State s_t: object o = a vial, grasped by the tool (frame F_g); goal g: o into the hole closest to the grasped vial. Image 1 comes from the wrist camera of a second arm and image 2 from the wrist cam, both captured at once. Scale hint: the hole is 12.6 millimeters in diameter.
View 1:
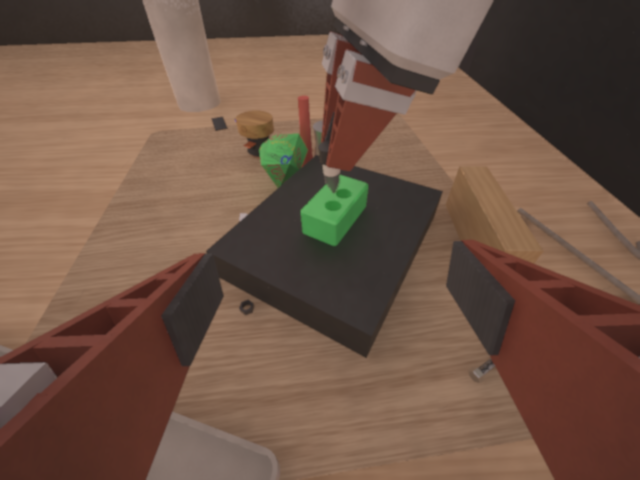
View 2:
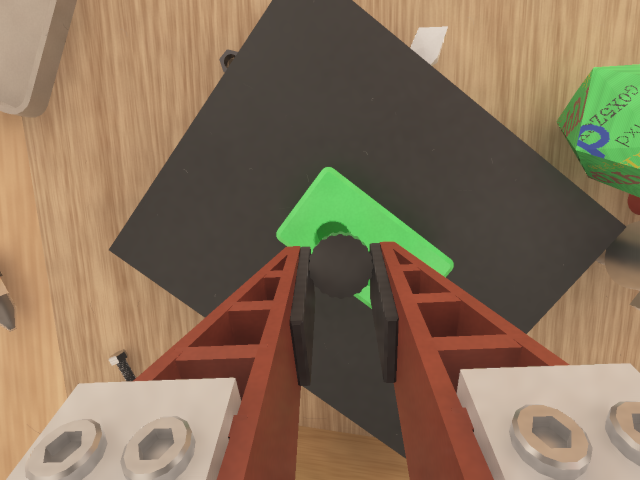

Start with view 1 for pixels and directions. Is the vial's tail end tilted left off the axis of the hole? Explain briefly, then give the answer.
Tip at (334, 192)
30 mm back along its center line: (330, 156)
If it were straight, that would be at (334, 155)
The difference has a component of 4.7 px left
At about 1.53 px/mm, that's 4.7 / 1.53 = 3.1 mm
Its tail end leans asin(3.1 / 30) = 6° that way, so its tip points right
Answer: yes

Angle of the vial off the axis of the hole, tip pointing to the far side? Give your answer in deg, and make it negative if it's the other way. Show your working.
Tip at (334, 192)
30 mm back along its center line: (330, 156)
If it were straight, that would be at (334, 155)
The difference has a component of 1.0 px to the near side
At about 0.79 px/mm, that's 1.0 / 0.79 = 1.3 mm
Its tail end leans asin(1.3 / 30) = 2° that way, so its tip points to the far side
Answer: +2

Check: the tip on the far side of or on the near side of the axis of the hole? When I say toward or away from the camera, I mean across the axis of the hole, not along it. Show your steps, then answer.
Tip at (334, 192), hole at (333, 205)
Gap along the axis ≈ 9.0 mm
Pushed straight in, it lands at (334, 202)
Its miss has a component of 2.6 px to the far side
Scale that way ≈ 0.84 px/mm
Offset = 2.6 / 0.84 = 3.1 mm
Answer: far side
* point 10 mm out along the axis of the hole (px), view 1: (333, 194)
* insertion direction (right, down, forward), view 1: [0.02, 0.70, 0.72]
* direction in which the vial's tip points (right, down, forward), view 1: [0.13, 0.67, 0.74]
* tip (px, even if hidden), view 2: (342, 248)
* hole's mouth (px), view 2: (332, 239)
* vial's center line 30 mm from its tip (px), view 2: (341, 261)
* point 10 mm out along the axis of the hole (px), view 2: (332, 245)
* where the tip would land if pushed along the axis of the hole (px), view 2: (341, 242)
